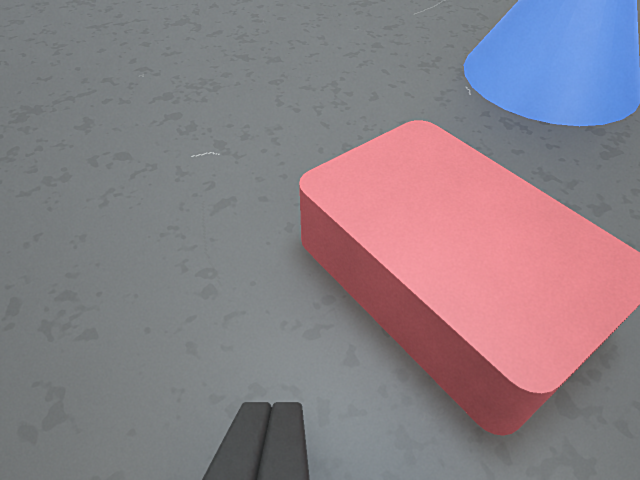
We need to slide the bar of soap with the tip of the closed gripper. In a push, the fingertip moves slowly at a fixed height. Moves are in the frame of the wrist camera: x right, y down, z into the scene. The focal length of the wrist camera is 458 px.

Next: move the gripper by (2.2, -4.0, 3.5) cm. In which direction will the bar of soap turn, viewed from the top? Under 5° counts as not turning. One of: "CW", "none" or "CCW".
CW
